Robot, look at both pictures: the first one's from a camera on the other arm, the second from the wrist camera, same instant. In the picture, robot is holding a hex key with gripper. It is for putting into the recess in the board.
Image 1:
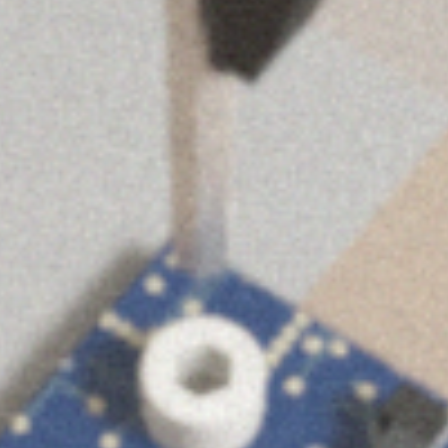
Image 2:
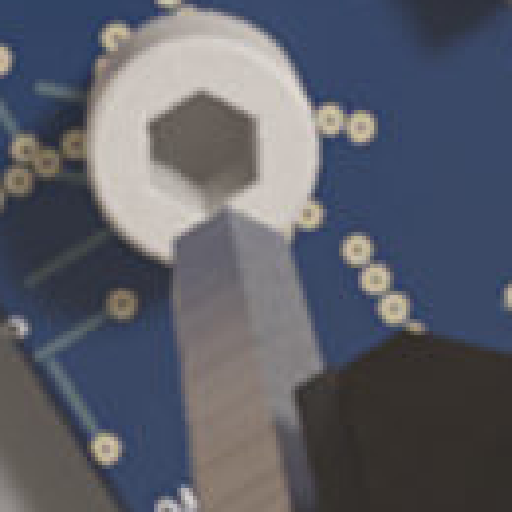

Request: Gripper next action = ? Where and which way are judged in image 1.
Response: It's lined up and straight, so push it straight in.
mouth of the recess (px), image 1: (202, 368)
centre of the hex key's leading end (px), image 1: (201, 254)
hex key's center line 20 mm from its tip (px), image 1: (201, 122)
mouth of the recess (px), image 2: (202, 153)
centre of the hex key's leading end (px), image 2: (229, 268)
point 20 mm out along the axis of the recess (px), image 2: (221, 256)
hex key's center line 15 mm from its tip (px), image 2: (249, 374)
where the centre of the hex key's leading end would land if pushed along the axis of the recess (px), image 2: (207, 154)
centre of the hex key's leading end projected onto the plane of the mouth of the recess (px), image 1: (202, 371)
